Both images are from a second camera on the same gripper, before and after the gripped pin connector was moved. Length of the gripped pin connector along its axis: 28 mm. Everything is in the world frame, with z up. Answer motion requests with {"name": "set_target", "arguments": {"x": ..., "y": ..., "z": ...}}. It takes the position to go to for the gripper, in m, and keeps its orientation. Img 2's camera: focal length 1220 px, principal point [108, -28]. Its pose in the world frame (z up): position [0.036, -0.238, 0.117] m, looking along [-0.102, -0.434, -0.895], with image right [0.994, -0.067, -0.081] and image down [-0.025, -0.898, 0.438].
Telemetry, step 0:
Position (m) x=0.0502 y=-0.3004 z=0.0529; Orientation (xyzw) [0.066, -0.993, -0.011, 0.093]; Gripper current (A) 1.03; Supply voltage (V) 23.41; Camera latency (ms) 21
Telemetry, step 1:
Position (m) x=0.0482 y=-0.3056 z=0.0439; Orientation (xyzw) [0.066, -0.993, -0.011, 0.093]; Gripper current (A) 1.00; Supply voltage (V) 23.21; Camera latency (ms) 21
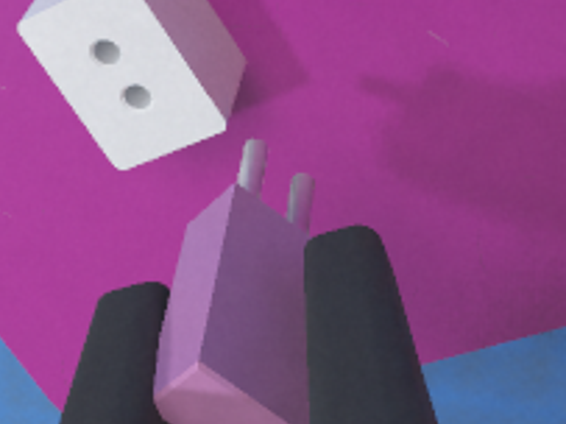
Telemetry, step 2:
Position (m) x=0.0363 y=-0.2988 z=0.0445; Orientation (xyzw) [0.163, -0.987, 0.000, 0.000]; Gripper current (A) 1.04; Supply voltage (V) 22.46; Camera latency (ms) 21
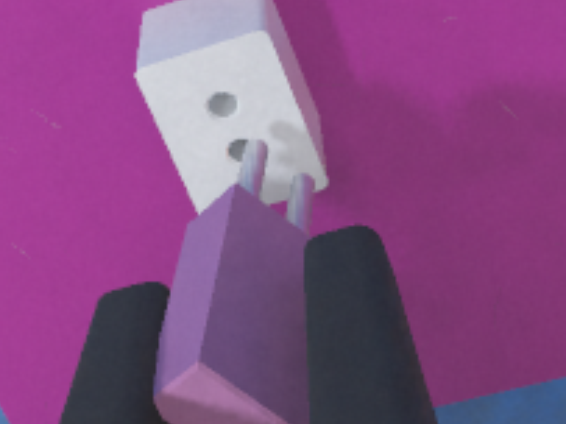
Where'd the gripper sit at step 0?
x=0.0502 y=-0.3004 z=0.0529
